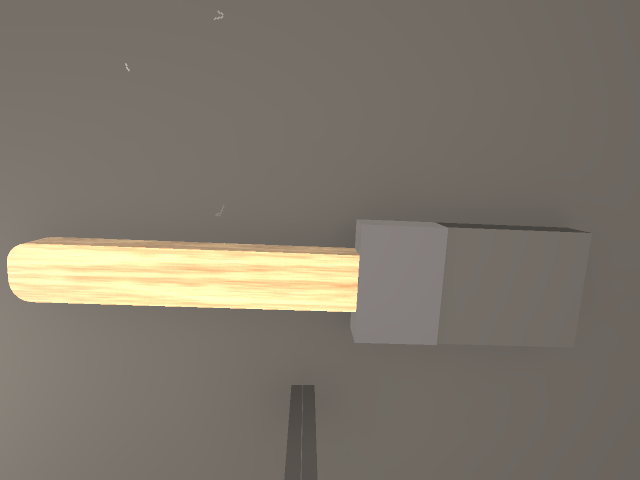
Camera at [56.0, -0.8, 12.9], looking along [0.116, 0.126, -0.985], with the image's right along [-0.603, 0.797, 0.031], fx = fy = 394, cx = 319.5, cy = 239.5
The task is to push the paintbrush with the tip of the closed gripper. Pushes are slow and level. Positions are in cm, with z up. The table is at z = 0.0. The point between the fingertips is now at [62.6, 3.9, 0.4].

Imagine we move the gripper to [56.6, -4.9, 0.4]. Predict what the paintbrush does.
It slides, and turns clockwise by about 35° (seen from above).
